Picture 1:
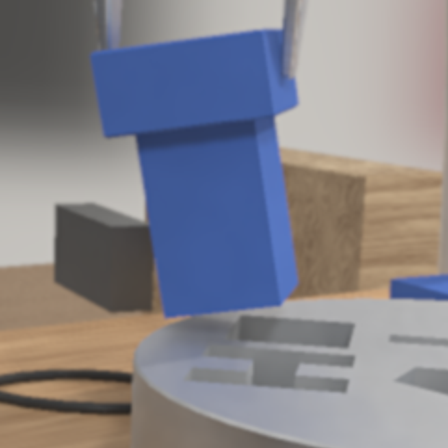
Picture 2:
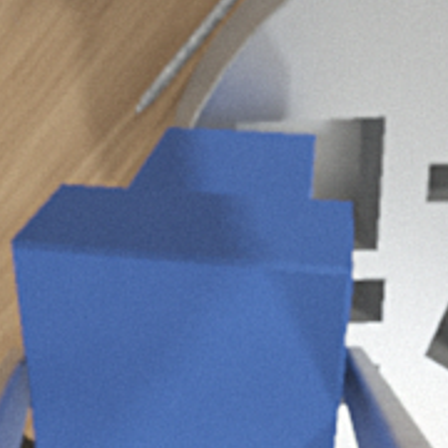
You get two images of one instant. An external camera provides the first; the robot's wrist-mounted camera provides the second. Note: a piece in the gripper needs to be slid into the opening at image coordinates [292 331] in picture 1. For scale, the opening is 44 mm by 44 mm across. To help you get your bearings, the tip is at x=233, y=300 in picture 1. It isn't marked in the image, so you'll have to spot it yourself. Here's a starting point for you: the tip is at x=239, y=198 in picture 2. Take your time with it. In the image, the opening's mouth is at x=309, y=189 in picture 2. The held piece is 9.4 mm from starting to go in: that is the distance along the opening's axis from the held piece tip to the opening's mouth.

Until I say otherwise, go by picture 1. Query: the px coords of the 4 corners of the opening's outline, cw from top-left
x=240, y=314, x=355, y=323, x=348, y=348, x=223, y=339
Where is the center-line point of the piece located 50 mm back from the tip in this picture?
x=213, y=164
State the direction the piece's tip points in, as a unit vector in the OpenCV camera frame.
[0.13, 0.97, 0.21]
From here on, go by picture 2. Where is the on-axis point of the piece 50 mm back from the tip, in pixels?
x=213, y=281
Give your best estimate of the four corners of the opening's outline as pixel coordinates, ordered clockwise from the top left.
x=236, y=123, x=386, y=115, x=378, y=250, x=239, y=257
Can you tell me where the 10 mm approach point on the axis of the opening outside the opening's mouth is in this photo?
x=315, y=201
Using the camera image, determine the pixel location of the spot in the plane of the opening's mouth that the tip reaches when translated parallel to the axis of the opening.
x=237, y=187
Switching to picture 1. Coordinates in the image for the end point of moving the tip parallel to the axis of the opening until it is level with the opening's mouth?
x=232, y=325
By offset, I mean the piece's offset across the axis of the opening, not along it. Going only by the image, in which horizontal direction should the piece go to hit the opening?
Rightward
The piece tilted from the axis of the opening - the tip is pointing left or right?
Right
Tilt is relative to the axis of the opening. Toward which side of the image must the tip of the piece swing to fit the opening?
Left
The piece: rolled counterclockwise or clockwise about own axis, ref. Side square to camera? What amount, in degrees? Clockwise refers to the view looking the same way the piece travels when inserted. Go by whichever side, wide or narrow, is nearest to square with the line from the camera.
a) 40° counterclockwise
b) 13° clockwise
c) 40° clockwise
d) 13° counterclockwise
b
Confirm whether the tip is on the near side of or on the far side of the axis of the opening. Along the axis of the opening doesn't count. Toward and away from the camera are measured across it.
Far side
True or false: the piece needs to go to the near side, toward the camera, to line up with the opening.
True
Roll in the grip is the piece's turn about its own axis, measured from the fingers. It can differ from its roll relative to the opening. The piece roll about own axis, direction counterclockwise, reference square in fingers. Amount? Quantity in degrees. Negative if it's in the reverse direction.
0
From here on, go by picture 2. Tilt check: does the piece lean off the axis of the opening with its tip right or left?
Right
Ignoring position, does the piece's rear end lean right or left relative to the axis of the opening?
Left
